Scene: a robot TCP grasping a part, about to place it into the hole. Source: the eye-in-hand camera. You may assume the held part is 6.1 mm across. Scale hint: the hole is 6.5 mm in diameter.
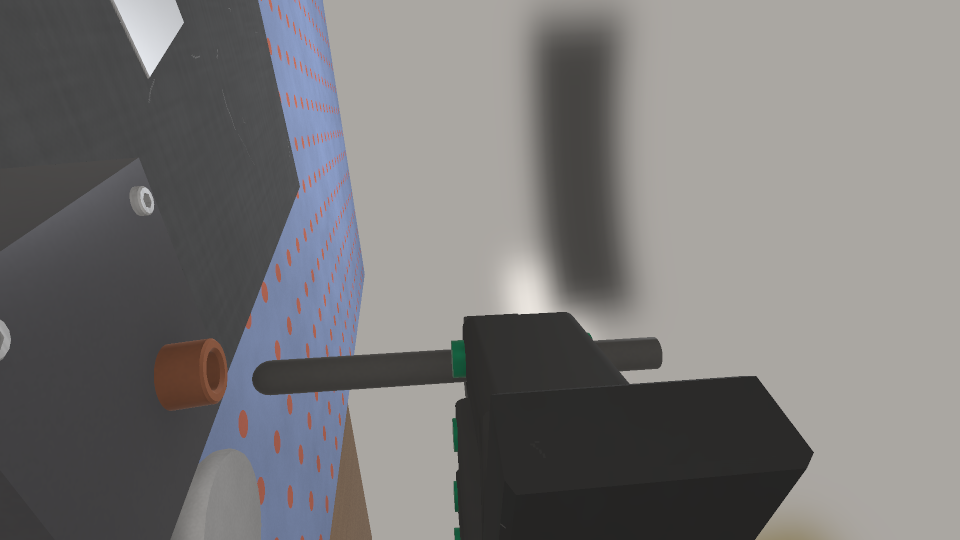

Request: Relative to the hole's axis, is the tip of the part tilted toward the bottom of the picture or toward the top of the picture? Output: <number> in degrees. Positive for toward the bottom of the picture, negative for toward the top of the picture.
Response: -5
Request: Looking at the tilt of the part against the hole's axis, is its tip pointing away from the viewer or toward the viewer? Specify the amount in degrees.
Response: Away, 2°
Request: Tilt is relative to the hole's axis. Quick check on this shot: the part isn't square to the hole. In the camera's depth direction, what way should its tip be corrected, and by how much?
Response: Toward the camera, 2°
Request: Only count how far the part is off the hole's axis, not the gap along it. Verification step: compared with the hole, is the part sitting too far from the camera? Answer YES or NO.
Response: YES
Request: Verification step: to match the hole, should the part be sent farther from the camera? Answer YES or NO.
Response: NO
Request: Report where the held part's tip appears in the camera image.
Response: (253, 378)
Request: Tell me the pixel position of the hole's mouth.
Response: (216, 370)
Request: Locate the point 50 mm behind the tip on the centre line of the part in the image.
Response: (531, 360)
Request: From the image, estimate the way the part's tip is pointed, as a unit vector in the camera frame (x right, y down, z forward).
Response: [-0.99, 0.05, -0.10]
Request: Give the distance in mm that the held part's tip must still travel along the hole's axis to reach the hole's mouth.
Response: 4.5 mm
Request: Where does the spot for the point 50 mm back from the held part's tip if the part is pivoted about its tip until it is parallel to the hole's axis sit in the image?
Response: (526, 337)
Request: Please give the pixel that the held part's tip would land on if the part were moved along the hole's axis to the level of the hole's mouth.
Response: (226, 382)
